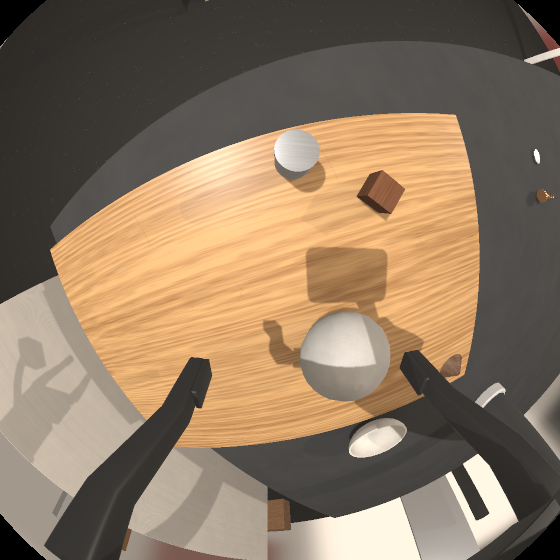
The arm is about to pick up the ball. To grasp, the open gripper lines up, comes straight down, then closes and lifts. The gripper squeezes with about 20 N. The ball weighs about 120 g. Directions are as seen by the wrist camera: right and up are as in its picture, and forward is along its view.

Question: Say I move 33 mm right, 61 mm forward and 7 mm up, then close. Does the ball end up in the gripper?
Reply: No

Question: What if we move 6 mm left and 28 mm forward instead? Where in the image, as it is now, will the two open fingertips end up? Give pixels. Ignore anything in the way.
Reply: (215, 348) and (370, 346)

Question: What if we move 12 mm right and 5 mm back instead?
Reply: (235, 372) and (425, 359)

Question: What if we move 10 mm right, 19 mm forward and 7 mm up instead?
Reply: (238, 342) and (401, 336)

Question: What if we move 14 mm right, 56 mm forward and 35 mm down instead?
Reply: (255, 383) and (376, 376)

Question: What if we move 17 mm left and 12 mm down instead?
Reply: (179, 385) and (368, 385)

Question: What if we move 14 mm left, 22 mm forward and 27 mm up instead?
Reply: (195, 302) and (364, 302)

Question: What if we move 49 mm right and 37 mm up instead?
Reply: (322, 286) and (472, 285)

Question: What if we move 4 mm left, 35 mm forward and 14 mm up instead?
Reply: (219, 323) and (369, 321)
